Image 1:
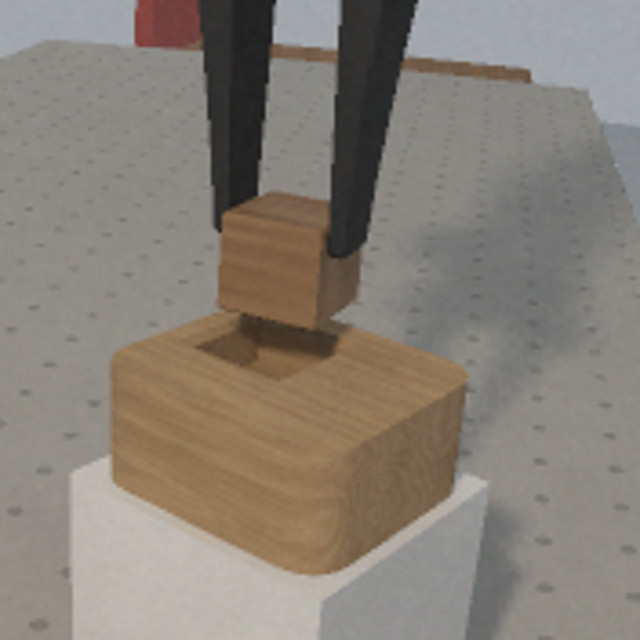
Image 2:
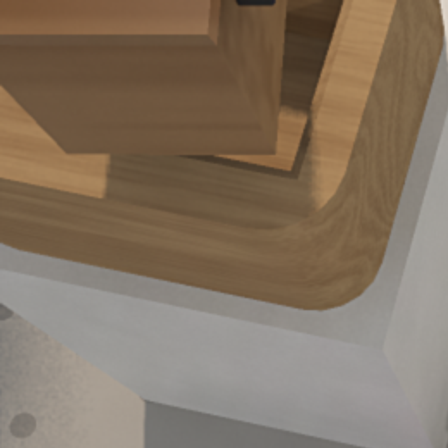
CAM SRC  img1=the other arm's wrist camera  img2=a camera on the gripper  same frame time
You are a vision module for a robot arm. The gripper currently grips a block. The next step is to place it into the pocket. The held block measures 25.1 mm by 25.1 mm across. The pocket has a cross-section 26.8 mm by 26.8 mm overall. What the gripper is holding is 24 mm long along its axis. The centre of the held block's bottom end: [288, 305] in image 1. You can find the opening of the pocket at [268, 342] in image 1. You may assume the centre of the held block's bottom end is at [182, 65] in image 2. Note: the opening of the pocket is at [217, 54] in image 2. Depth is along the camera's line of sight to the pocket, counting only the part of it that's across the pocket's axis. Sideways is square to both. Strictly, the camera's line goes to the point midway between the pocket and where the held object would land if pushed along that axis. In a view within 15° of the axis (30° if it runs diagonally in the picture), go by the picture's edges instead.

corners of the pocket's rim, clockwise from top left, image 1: [188, 341], [261, 312], [347, 343], [277, 376]
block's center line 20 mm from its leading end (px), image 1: [294, 225]
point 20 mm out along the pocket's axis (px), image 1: [274, 262]
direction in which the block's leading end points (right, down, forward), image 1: [-0.07, 0.96, 0.27]
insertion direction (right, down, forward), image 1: [-0.06, 0.96, 0.29]
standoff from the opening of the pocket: 7.6 mm
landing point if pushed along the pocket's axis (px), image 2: [203, 99]
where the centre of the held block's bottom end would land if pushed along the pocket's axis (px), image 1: [286, 335]
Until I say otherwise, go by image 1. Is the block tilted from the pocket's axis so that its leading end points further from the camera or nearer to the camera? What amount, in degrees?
nearer, 0.9 degrees
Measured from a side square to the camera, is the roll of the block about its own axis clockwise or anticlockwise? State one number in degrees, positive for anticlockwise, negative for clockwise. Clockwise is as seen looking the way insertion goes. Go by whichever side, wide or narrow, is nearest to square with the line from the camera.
-24.5
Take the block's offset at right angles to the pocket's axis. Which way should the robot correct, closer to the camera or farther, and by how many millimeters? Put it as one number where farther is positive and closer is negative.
-5.4 mm
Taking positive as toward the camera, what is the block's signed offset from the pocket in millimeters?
-5.4 mm
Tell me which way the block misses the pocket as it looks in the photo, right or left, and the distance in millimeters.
Right, 4.1 millimeters
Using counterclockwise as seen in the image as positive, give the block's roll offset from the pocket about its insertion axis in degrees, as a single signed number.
12.4
